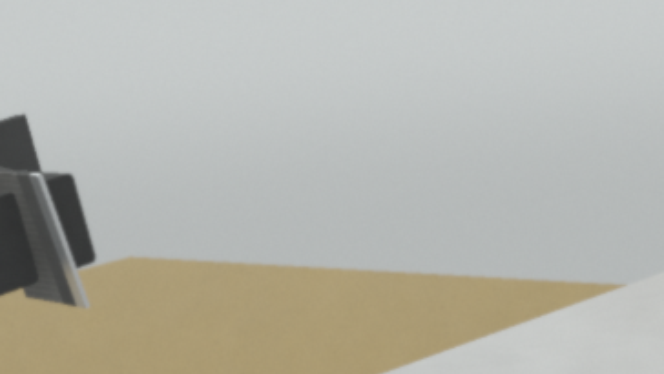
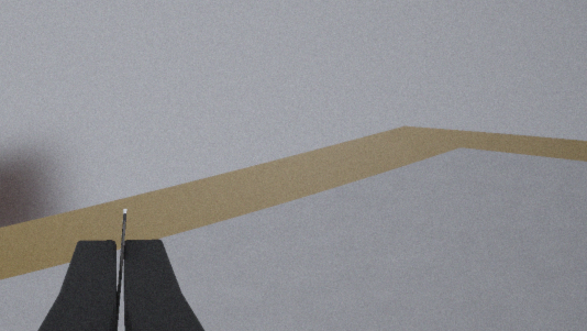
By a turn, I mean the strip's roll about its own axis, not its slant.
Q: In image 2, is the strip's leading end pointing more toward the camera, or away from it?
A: Away
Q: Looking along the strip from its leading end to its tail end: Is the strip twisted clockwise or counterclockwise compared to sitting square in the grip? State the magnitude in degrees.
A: Counterclockwise, 4.8 degrees
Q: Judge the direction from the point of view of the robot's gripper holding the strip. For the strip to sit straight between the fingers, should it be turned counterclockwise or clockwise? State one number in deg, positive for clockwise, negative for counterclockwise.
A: -4.8
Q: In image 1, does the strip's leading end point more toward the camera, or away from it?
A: Toward
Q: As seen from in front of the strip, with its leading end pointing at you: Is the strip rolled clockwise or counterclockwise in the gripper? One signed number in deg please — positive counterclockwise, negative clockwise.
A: 4.8
